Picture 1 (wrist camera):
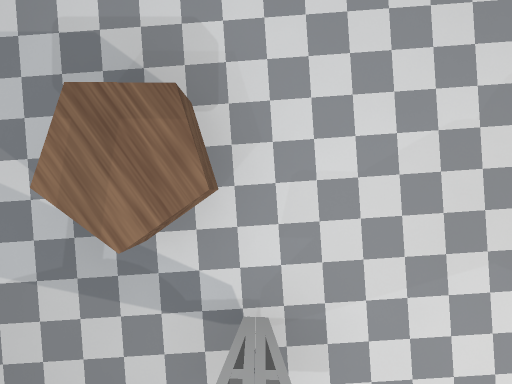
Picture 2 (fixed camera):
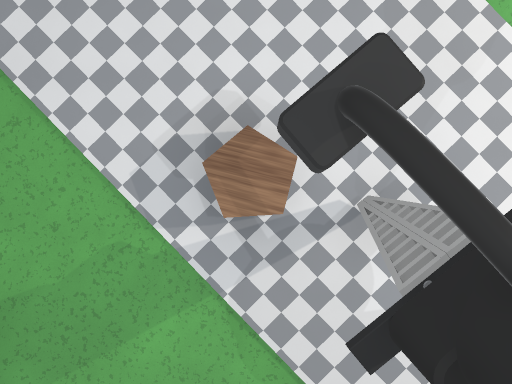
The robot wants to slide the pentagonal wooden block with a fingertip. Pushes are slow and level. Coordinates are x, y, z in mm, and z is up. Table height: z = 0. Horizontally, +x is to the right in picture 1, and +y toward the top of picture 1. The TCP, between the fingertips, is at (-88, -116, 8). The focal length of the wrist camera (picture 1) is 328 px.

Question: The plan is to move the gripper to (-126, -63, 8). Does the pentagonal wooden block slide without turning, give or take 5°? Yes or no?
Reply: Yes
